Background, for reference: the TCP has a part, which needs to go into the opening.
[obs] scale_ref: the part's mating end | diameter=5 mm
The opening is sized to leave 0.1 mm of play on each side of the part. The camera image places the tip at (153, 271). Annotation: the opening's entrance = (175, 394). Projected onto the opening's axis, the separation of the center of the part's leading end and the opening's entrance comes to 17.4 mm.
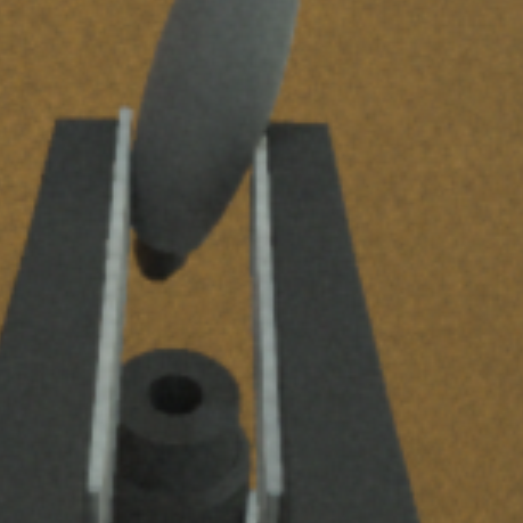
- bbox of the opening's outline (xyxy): [147, 374, 203, 415]
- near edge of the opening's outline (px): (173, 415)
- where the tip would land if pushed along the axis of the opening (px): (144, 423)
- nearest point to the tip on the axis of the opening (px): (186, 244)
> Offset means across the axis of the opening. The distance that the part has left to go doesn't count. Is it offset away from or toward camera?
Toward
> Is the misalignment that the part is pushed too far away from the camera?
No
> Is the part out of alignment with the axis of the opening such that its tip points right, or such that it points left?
left
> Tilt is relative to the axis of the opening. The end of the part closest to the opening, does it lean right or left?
It leans left.
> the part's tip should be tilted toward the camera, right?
no
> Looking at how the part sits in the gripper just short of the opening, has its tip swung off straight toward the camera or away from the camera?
Its tip has swung 2° toward the camera.
